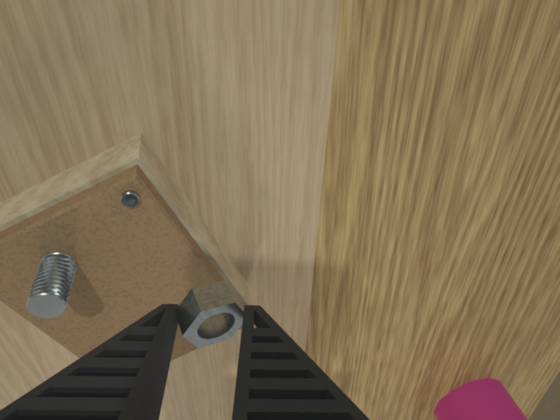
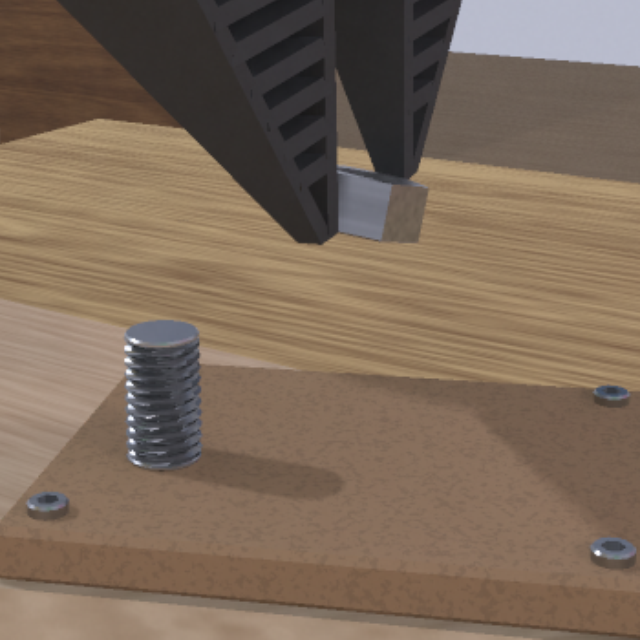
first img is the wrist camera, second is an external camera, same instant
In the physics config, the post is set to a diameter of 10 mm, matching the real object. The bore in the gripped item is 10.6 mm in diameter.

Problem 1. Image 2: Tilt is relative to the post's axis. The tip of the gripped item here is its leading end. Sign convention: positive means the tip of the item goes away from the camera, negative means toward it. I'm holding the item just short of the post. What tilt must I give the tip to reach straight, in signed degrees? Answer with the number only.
7
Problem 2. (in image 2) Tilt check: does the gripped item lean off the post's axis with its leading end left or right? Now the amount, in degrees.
Left, 12°
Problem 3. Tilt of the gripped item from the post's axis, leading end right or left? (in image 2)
Left
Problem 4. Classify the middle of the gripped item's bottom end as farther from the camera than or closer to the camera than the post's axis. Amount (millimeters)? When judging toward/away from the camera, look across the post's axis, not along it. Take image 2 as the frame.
Farther, 32 mm
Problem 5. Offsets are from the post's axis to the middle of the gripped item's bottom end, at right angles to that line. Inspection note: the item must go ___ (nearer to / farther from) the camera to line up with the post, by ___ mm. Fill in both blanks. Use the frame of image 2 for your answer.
Nearer to, 32 mm
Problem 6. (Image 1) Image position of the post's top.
(46, 306)
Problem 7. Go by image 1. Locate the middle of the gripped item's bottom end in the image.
(206, 302)
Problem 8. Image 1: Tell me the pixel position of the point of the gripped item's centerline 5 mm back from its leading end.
(212, 316)
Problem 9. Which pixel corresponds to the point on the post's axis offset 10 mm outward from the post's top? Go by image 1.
(37, 337)
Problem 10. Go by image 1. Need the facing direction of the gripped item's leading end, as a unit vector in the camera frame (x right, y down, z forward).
[-0.43, -0.60, 0.68]
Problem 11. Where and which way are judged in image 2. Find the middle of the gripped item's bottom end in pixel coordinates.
(357, 230)
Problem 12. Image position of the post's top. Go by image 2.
(161, 331)
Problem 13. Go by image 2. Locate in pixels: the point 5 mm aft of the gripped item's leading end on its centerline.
(363, 197)
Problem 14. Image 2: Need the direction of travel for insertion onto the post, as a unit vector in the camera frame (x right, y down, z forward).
[0.01, 0.99, 0.17]
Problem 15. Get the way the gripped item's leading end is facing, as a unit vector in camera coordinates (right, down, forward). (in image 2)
[-0.19, 0.98, 0.04]
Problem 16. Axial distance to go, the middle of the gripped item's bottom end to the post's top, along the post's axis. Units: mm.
4 mm
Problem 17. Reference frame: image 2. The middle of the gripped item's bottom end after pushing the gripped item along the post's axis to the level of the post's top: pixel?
(357, 259)
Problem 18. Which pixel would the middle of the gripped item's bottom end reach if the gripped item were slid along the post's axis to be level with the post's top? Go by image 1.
(205, 291)
